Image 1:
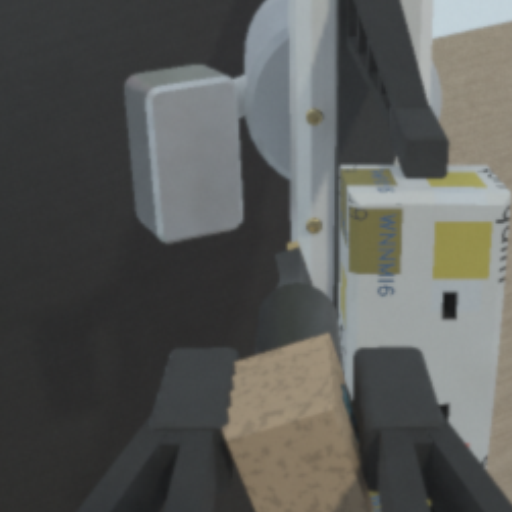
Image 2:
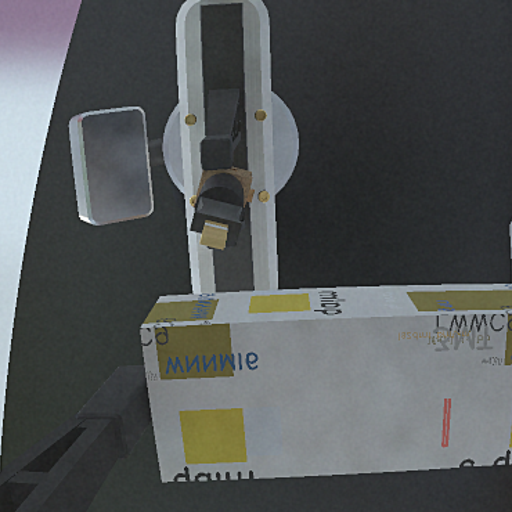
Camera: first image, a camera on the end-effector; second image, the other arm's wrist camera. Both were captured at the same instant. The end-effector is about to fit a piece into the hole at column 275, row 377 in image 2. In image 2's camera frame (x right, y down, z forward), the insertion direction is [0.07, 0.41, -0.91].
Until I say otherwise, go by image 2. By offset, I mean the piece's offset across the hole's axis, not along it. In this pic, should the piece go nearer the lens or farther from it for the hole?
Farther
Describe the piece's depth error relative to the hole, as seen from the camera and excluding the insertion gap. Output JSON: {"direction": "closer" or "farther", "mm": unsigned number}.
{"direction": "closer", "mm": 24}
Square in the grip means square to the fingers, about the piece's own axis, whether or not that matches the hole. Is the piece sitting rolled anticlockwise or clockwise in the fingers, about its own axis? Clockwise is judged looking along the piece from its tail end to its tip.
anticlockwise
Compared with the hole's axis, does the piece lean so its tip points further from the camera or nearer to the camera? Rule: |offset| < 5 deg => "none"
none
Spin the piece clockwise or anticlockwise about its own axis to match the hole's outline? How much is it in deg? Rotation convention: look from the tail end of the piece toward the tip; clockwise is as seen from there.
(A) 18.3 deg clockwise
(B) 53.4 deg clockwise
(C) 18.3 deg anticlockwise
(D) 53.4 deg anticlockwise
A
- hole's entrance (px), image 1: [449, 305]
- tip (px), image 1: [297, 254]
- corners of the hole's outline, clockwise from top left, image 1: [443, 291], [457, 291], [455, 319], [441, 319]
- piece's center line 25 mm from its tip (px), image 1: [297, 300]
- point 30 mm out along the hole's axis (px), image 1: [484, 381]
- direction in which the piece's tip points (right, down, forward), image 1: [0.05, -0.43, 0.90]
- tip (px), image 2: [212, 242]
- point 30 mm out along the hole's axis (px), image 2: [276, 329]
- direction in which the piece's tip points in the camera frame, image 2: [0.13, 0.44, -0.89]
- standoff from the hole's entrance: 0.0 cm
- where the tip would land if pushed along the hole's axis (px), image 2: [212, 243]
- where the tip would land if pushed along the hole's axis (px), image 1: [297, 253]
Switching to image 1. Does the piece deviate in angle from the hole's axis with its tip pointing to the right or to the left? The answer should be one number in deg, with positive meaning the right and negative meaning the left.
1.0
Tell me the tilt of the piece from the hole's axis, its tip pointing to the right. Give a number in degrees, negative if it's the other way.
1.0
